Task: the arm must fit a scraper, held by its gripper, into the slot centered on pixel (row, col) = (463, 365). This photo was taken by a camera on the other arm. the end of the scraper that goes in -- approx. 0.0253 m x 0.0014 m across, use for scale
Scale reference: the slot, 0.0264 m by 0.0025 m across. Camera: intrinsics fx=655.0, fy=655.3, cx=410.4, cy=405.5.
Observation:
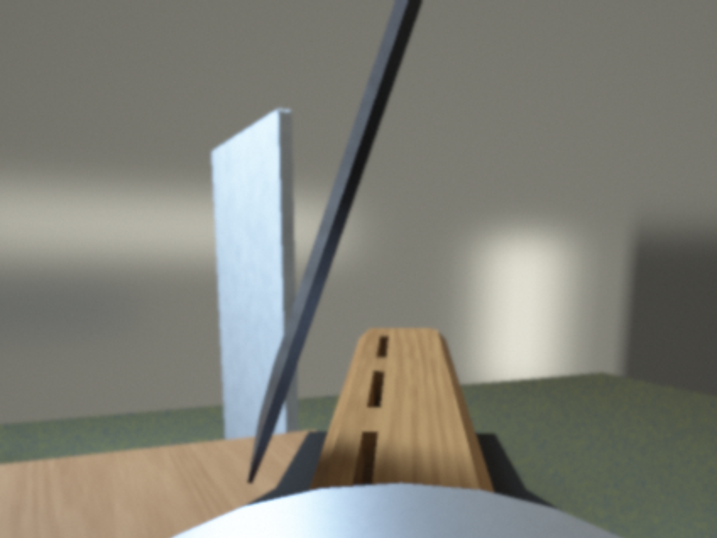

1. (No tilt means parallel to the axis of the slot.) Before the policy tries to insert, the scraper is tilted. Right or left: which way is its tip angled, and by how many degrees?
Left, 20 degrees
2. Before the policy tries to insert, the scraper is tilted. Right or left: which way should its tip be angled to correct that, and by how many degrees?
Right, 20 degrees
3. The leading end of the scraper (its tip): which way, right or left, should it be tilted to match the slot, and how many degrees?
Right, 20°
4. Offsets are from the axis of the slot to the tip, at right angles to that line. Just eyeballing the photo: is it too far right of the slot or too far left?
It's too far left.
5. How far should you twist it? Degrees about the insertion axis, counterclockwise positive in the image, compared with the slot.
-9
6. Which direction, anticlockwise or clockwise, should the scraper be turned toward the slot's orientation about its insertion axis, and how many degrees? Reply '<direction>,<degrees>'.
clockwise,9
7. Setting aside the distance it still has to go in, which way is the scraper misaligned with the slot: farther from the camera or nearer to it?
Farther
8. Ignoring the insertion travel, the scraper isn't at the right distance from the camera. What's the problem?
It's too far from the camera.
